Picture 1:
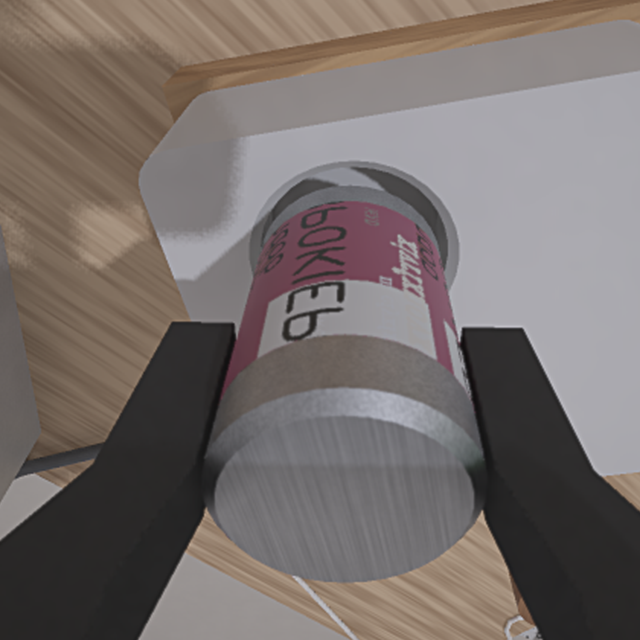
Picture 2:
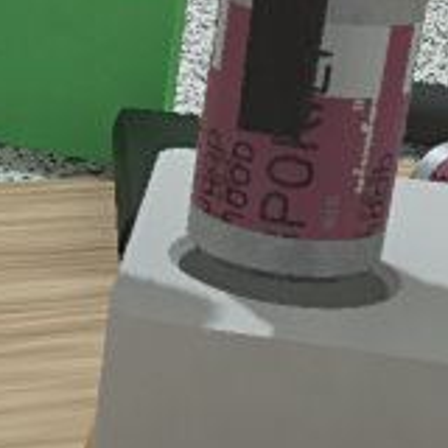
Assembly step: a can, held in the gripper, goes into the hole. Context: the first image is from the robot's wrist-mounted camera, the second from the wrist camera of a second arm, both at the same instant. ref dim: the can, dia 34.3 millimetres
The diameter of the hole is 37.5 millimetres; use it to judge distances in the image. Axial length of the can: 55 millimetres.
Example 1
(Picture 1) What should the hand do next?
It's lined up and straight, so push it straight in.
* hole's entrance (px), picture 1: [354, 259]
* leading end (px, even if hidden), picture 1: [350, 262]
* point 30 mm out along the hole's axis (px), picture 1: [353, 358]
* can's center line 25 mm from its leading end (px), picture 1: [348, 344]
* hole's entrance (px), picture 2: [284, 265]
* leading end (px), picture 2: [281, 252]
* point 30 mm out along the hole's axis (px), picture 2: [310, 100]
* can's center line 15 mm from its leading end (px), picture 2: [294, 171]
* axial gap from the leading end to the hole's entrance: 2.5 mm
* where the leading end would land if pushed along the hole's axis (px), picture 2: [279, 266]
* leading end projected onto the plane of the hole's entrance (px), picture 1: [350, 256]
